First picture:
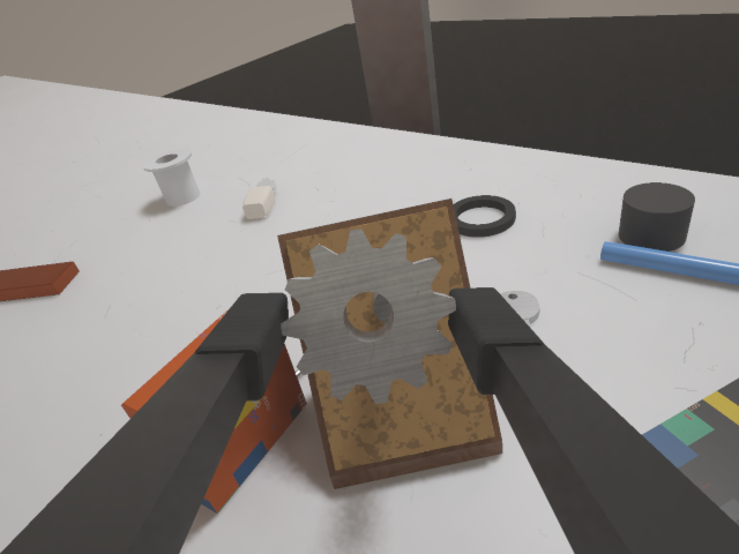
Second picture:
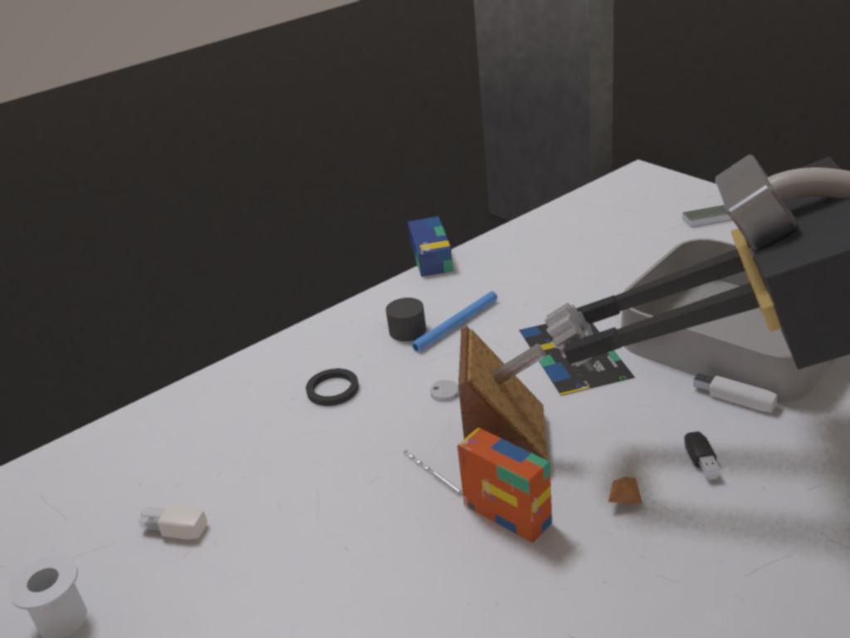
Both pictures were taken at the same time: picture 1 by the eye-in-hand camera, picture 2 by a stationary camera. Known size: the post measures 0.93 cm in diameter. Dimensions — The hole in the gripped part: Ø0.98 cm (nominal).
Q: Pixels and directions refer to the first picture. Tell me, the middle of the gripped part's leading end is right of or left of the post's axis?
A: left

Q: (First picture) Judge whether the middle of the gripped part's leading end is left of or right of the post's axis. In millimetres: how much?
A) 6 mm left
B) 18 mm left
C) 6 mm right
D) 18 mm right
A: A

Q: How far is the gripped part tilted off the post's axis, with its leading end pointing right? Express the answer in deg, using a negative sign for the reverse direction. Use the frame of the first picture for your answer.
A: 0.0

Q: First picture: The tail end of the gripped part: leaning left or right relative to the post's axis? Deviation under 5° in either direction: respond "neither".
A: neither
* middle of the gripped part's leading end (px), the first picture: [368, 310]
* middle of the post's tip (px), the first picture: [391, 306]
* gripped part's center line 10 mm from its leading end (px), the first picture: [368, 314]
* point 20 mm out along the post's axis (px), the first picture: [396, 314]
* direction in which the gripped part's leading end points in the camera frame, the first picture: [0.00, -0.03, 1.00]
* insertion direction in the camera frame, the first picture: [0.00, -0.03, 1.00]
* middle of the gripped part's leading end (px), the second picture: [562, 340]
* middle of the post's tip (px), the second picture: [541, 350]
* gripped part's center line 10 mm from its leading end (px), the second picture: [576, 332]
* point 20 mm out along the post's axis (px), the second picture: [569, 333]
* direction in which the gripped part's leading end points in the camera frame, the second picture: [-0.76, 0.51, 0.39]
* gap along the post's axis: 16 mm
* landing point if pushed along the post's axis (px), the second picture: [539, 354]
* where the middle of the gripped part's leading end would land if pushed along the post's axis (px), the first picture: [368, 304]

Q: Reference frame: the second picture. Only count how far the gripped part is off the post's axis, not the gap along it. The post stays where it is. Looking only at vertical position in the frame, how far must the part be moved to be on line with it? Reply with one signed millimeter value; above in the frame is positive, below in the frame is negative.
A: +1 mm

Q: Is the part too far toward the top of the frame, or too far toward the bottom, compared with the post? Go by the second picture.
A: Too far toward the bottom
